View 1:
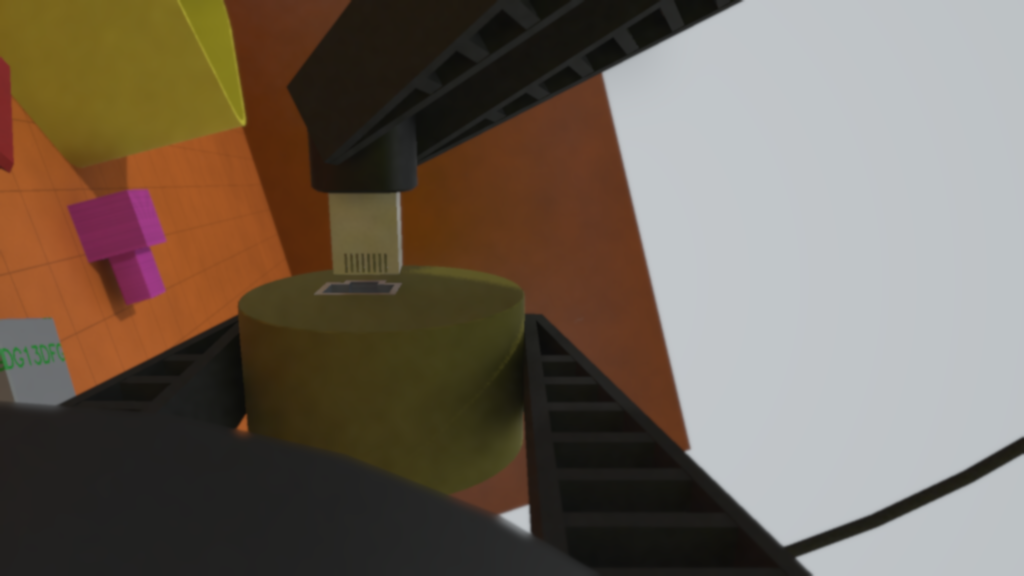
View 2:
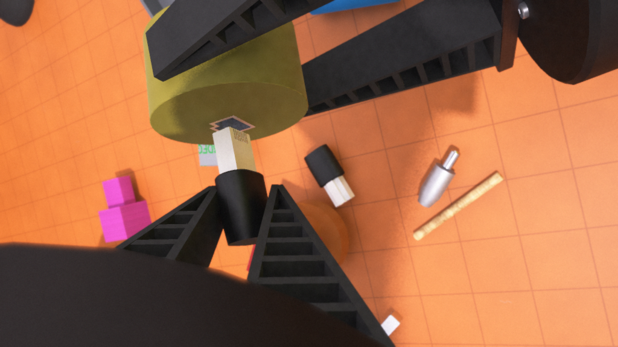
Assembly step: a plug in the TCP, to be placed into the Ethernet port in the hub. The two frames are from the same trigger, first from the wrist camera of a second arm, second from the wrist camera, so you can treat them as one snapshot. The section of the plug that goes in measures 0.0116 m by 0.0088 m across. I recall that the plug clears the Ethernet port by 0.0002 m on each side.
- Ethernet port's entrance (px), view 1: (359, 288)
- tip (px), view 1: (368, 270)
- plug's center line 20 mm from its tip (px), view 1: (363, 160)
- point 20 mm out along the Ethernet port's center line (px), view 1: (354, 179)
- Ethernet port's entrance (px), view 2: (233, 125)
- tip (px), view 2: (231, 133)
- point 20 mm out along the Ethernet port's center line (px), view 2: (240, 182)
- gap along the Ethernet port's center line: 3 mm
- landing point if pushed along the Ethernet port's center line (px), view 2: (229, 124)
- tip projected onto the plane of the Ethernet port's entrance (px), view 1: (369, 288)

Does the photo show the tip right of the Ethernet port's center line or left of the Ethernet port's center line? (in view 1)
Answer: right

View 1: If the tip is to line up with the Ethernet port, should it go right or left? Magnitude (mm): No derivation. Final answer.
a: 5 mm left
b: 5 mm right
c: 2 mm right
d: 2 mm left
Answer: d

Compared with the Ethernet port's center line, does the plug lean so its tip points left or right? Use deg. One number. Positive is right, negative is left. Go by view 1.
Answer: 0.6

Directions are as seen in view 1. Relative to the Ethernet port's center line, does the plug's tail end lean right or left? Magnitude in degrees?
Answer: left, 0.6°

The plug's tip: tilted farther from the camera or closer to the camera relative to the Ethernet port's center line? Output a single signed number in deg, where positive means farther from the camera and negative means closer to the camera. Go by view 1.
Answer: 3.6

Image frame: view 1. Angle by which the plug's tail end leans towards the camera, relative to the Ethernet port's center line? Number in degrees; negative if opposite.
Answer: 3.6

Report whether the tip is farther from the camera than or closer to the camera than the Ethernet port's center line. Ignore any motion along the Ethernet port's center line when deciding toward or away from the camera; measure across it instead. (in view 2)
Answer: closer

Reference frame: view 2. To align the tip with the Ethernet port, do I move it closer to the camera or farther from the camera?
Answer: farther
